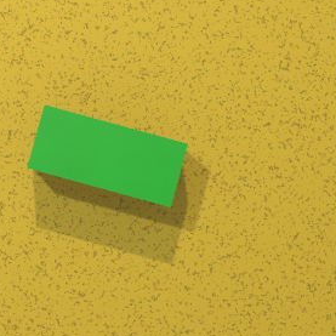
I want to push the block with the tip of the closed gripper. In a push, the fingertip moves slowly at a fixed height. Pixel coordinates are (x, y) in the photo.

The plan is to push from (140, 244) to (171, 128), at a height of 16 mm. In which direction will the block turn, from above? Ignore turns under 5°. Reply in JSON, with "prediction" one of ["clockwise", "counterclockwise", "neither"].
{"prediction": "counterclockwise"}
